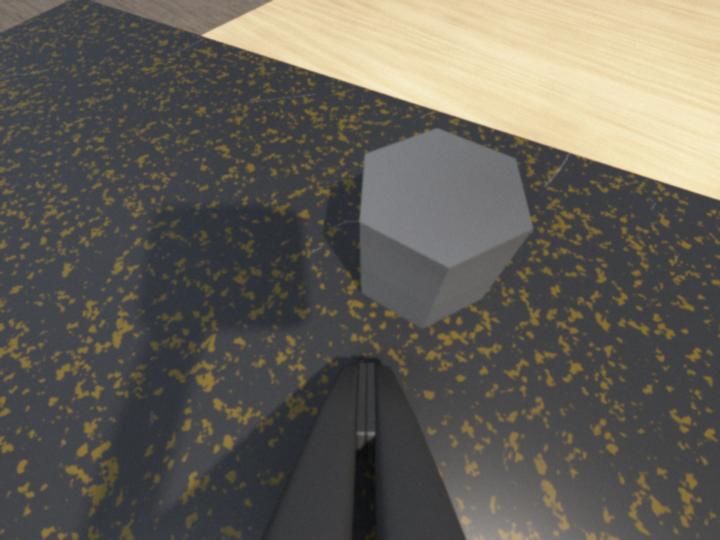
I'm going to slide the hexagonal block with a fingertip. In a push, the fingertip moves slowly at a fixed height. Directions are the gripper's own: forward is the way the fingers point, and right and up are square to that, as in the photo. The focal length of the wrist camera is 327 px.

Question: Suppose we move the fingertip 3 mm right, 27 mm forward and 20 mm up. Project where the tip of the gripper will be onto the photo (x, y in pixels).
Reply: (377, 281)

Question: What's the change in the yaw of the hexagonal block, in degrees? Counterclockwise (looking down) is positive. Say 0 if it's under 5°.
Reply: -10
